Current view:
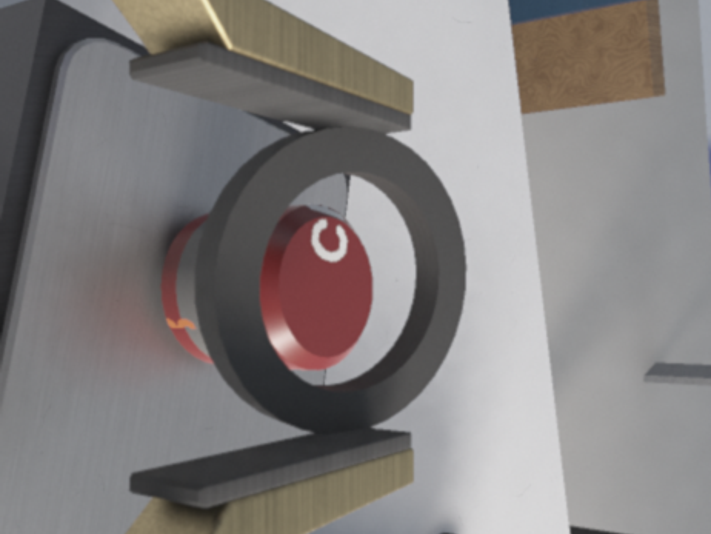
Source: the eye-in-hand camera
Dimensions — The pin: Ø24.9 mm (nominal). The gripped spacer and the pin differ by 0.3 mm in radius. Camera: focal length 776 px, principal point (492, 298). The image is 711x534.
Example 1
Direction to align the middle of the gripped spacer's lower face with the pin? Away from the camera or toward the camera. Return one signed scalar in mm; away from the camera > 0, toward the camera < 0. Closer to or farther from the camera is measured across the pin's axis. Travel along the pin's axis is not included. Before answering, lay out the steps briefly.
Leading end at (335, 279), pin at (329, 287)
Gap along the axis ≈ 15.4 mm
Pushed straight on, it lands at (243, 281)
Its miss has a component of 85.6 px toward the camera
Scale that way ≈ 5.13 px/mm
Offset = 85.6 / 5.13 = 16.7 mm
So: 16.7
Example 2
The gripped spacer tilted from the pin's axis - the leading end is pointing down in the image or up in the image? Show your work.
Leading end at (335, 279)
10 mm back along its center line: (388, 287)
If it were straight, that would be at (403, 278)
The difference has a component of 8.5 px down in the image
At about 8.85 px/mm, that's 8.5 / 8.85 = 1.0 mm
Its tail end leans asin(1.0 / 10) = 6° that way, so its leading end points up in the image
So: Up
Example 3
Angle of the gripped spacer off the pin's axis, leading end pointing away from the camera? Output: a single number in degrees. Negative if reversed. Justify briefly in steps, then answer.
Leading end at (335, 279)
10 mm back along its center line: (388, 287)
If it were straight, that would be at (403, 278)
The difference has a component of 12.4 px toward the camera
At about 5.27 px/mm, that's 12.4 / 5.27 = 2.4 mm
Its tail end leans asin(2.4 / 10) = 14° that way, so its leading end points away from the camera
So: 14
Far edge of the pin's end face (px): (373, 286)
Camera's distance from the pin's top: 11.8 cm
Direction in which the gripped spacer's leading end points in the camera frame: [-0.73, -0.10, 0.68]
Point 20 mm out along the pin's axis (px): (442, 286)
